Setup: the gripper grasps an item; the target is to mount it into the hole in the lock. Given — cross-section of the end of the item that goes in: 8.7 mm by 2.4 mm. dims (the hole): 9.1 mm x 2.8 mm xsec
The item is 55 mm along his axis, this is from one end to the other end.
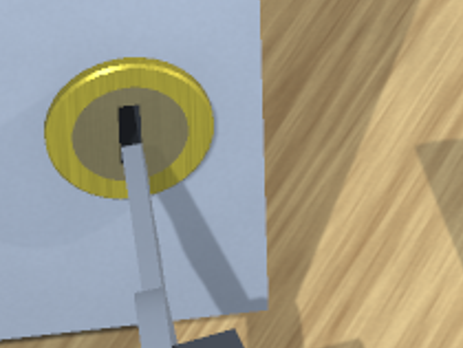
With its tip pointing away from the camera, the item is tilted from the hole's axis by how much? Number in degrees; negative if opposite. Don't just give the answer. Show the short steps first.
Tip at (133, 151)
20 mm back along its center line: (151, 271)
If it were straight, that would be at (150, 251)
The difference has a component of 21.2 px further from the camera
At about 6.39 px/mm, that's 21.2 / 6.39 = 3.3 mm
Its back end leans asin(3.3 / 20) = 9° that way, so its tip points nearer to the camera
So: -9

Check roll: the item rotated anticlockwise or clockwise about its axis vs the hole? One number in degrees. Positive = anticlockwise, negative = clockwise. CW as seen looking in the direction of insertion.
8
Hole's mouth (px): (130, 134)
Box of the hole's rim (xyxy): [117, 104, 142, 164]
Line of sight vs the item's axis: 47 degrees
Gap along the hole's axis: 3.6 mm
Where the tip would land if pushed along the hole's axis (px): (130, 134)
